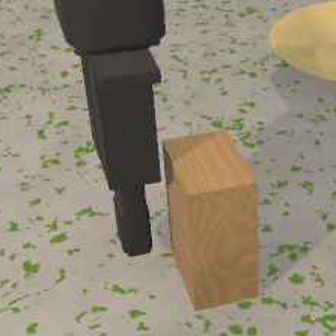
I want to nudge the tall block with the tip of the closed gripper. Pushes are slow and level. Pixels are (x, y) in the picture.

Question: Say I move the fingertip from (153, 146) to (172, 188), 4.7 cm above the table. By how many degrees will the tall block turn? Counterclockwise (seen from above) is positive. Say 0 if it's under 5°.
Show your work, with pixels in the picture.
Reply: In the picture, it goes mostly down.
The center of mass is at (210, 219). Projected to the push's height, it's at (209, 198).
The push's line passes left of the center of mass.
Pushing down, left of the center of mass, turns it counterclockwise.
Answer: 21
